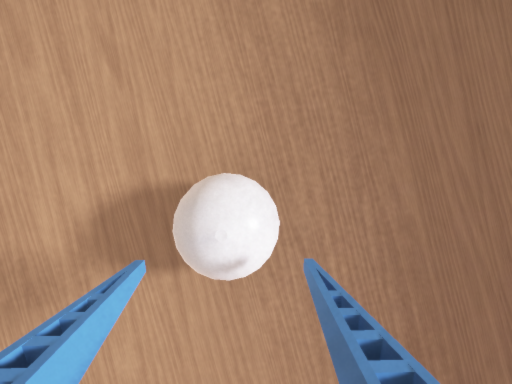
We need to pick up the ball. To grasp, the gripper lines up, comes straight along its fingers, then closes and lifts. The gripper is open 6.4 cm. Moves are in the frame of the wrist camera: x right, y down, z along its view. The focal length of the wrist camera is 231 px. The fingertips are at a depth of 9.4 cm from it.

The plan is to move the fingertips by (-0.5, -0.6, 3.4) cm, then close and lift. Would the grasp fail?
No

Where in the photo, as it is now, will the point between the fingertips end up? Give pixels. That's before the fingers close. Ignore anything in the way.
(223, 235)

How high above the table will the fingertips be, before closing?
3.6 cm

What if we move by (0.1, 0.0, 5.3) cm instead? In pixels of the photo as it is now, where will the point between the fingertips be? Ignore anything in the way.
(238, 238)

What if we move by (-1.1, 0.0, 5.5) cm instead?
(219, 237)

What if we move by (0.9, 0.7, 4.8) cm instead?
(250, 251)

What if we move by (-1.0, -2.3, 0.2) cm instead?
(202, 208)
